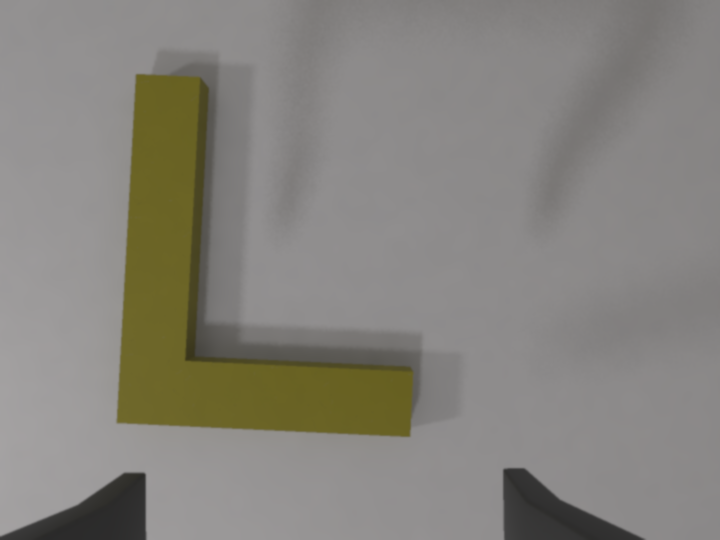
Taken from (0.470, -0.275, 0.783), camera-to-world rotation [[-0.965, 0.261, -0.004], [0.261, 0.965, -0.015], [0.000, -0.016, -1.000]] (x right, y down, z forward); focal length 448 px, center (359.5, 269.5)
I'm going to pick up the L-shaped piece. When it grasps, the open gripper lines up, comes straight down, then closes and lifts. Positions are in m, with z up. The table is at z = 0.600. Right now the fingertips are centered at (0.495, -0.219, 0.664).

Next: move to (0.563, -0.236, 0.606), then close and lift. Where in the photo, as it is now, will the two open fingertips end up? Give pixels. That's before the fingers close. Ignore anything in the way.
(38, 435) and (277, 432)

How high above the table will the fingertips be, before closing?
0.006 m

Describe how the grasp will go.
A finger hits the L-shaped piece on the way in.

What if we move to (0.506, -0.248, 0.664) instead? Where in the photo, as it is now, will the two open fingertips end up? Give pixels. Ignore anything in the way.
(77, 413) and (433, 409)

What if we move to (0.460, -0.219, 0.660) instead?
(278, 466) and (622, 462)

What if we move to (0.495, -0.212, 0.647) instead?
(178, 499) and (490, 496)

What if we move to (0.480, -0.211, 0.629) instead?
(243, 467) and (517, 464)

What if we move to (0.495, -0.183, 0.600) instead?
(243, 511) and (475, 509)
